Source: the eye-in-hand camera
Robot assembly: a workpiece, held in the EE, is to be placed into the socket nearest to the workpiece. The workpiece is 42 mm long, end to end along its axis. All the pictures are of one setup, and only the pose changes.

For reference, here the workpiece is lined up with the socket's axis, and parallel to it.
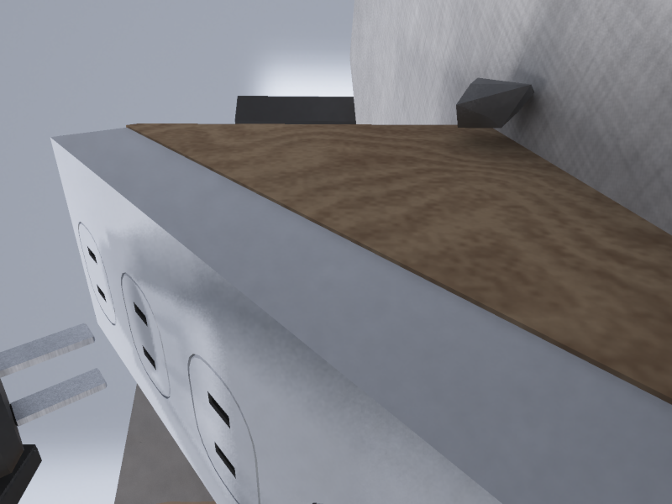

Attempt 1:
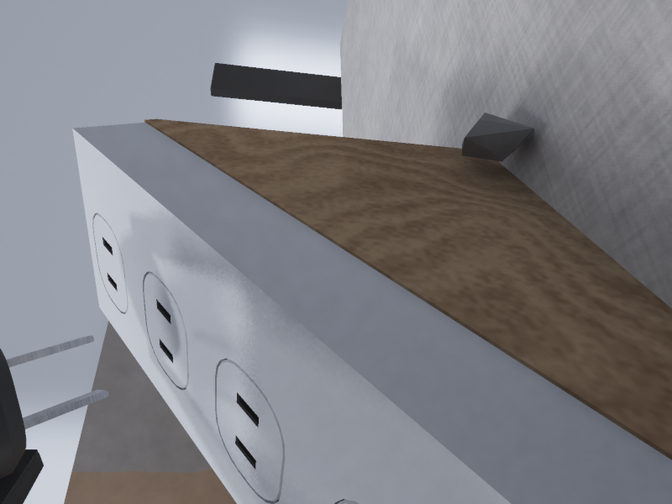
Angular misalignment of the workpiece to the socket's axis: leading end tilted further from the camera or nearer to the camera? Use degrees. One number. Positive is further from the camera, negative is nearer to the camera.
7
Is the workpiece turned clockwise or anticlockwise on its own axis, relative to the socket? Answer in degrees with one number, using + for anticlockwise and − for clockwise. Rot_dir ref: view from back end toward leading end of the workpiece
37
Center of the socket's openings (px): (164, 331)
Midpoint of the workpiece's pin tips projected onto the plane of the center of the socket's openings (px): (167, 338)

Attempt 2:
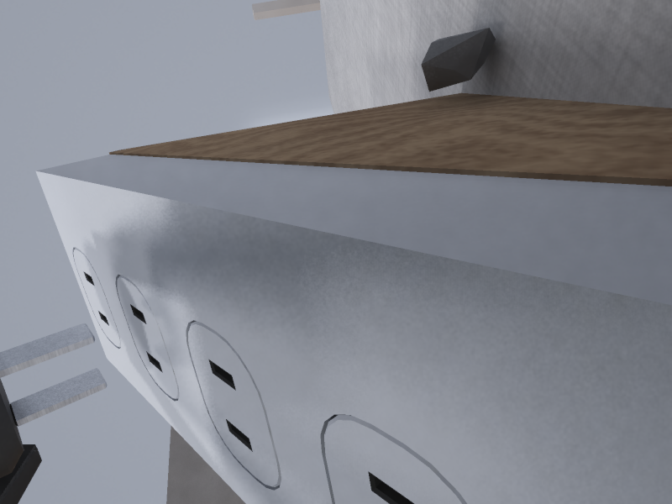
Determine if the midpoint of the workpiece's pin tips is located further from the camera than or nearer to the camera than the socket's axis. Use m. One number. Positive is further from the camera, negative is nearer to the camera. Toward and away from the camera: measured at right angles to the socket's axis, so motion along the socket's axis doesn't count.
0.004
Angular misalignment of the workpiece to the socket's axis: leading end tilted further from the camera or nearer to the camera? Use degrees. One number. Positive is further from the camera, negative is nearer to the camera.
-1
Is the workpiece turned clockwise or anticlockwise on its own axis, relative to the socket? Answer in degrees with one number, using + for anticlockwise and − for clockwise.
-11
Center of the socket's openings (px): (146, 338)
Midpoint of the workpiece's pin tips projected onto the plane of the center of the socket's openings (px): (140, 334)

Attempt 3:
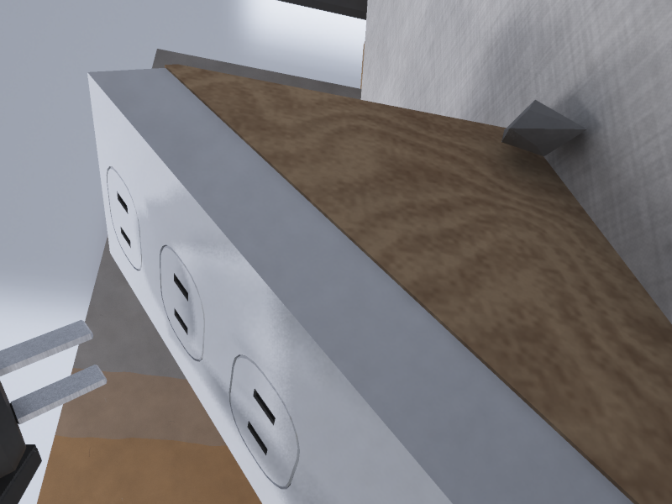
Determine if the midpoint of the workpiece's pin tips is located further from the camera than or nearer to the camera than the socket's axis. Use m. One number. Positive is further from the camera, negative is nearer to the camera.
-0.001
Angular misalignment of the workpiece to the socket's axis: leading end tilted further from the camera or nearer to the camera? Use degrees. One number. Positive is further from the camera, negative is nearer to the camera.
1
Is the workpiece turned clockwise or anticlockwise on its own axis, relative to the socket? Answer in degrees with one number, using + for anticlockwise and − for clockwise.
17
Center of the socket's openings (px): (180, 304)
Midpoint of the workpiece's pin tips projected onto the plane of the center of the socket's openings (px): (186, 316)

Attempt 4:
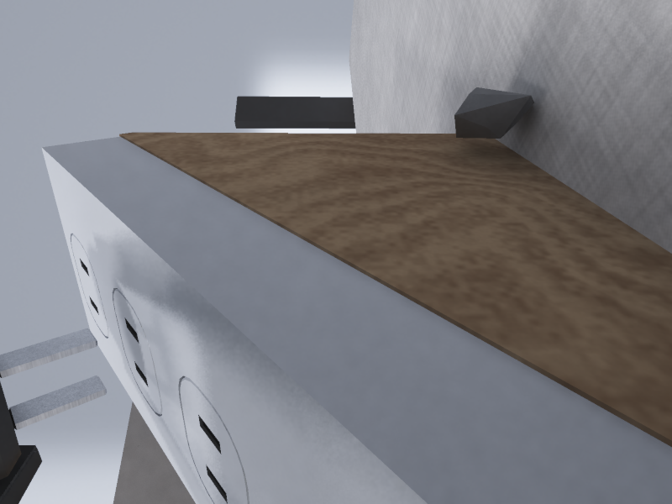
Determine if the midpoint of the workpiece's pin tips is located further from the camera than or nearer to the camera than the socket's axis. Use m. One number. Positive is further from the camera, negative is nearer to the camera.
0.001
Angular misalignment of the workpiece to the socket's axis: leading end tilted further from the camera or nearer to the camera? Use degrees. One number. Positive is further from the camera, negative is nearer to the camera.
2
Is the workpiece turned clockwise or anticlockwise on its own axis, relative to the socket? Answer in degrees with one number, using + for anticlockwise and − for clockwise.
3
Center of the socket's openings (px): (136, 352)
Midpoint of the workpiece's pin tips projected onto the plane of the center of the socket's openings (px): (133, 346)
